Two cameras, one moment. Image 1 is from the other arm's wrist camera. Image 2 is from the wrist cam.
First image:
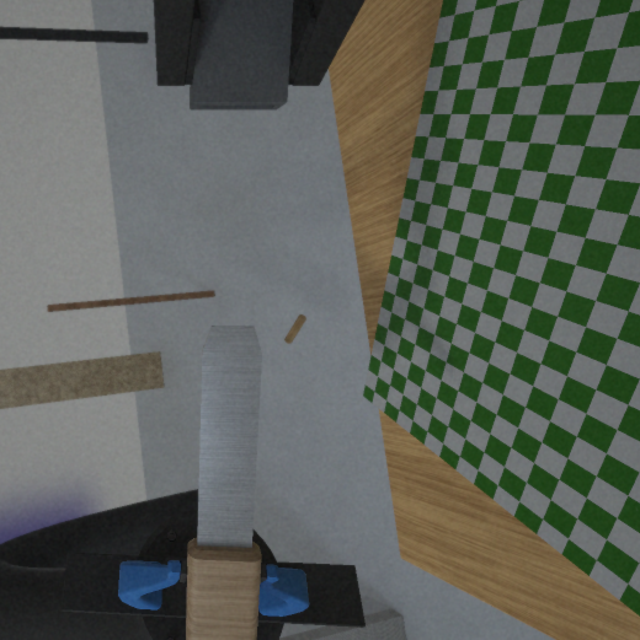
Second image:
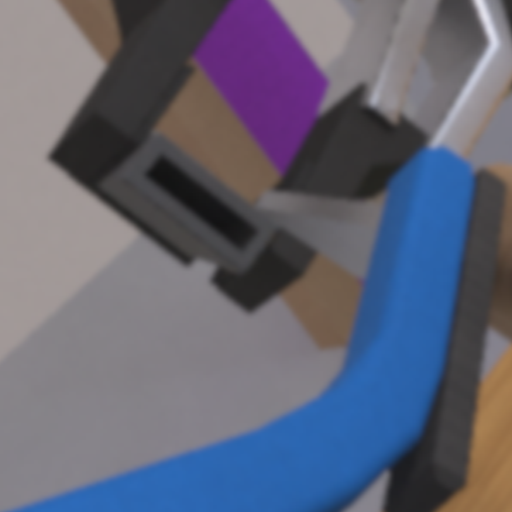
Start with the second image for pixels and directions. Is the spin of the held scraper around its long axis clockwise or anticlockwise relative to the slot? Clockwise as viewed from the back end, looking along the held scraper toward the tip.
Anticlockwise
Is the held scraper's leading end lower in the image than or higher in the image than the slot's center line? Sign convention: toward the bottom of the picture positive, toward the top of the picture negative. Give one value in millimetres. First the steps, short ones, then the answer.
Tip at (305, 237), slot at (202, 203)
Gap along the axis ≈ 60.6 mm
Pushed straight in, it lands at (203, 216)
Its miss has a component of 13.7 px toward the bottom of the picture
Scale that way ≈ 6.76 px/mm
Offset = 13.7 / 6.76 = 2.0 mm
So: 2.0
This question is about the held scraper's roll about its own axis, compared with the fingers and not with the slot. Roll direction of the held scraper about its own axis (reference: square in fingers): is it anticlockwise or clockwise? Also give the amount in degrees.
0°
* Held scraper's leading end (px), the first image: (232, 326)
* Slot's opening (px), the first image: (236, 106)
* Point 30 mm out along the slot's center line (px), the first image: (232, 221)
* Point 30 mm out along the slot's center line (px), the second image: (245, 210)
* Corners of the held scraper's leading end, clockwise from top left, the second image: (264, 204), (350, 261), (345, 269), (259, 212)
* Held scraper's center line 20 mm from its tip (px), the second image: (354, 247)
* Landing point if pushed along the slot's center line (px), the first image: (241, 107)
